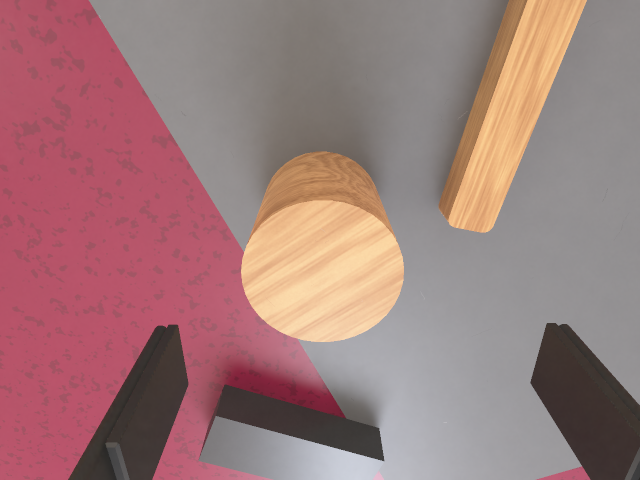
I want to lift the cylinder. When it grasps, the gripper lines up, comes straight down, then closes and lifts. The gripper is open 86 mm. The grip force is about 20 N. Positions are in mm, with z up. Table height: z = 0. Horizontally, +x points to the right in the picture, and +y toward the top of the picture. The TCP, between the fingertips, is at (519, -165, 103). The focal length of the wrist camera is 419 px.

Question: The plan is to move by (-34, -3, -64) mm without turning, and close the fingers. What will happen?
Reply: A finger hits the cylinder on the way in.

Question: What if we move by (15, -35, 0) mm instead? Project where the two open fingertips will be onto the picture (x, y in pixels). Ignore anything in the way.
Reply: (256, 454) and (564, 453)

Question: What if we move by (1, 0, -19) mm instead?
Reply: (205, 310) and (508, 309)

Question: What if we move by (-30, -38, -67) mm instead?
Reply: (172, 319) and (373, 318)

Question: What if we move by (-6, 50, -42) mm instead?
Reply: (182, 117) and (484, 116)
